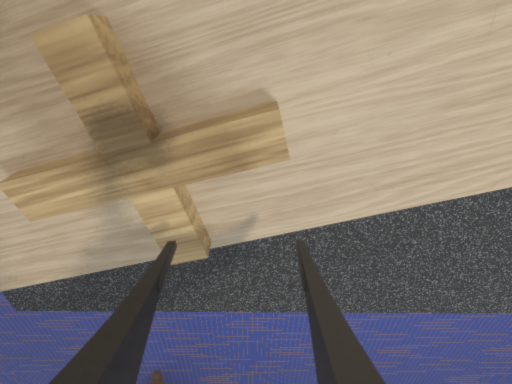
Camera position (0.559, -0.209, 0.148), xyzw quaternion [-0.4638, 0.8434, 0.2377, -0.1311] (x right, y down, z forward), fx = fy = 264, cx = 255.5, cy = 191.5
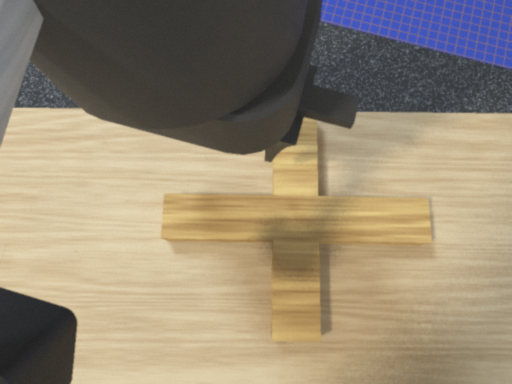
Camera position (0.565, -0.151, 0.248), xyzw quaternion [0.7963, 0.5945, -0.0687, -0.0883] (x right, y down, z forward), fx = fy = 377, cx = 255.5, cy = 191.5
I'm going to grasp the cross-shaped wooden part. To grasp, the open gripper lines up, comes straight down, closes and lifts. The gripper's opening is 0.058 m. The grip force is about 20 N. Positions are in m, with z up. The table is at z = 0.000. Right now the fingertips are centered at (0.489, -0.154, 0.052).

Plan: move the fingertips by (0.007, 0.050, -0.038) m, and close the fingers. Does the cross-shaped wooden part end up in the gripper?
Yes
